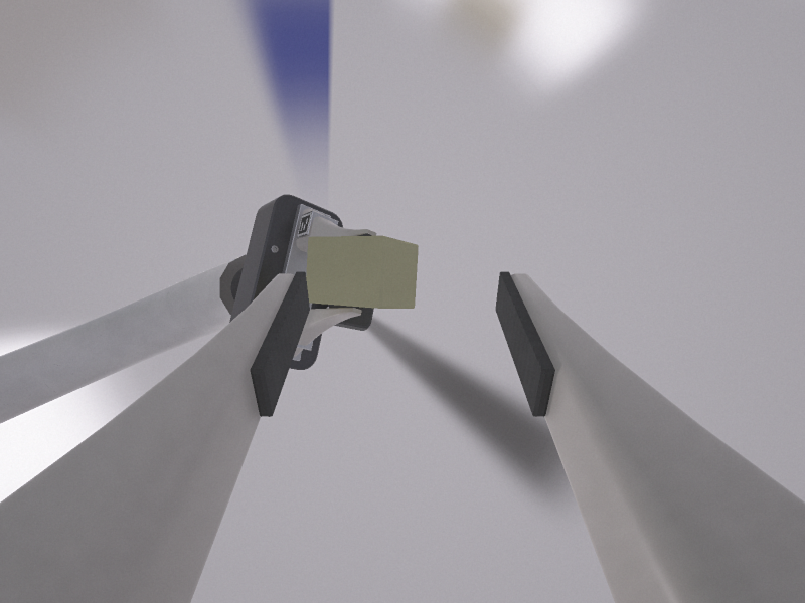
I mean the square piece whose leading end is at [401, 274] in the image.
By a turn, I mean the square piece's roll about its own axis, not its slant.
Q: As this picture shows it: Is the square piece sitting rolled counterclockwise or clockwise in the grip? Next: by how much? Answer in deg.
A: Counterclockwise, 13.1 degrees

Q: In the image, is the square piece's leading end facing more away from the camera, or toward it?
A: Toward
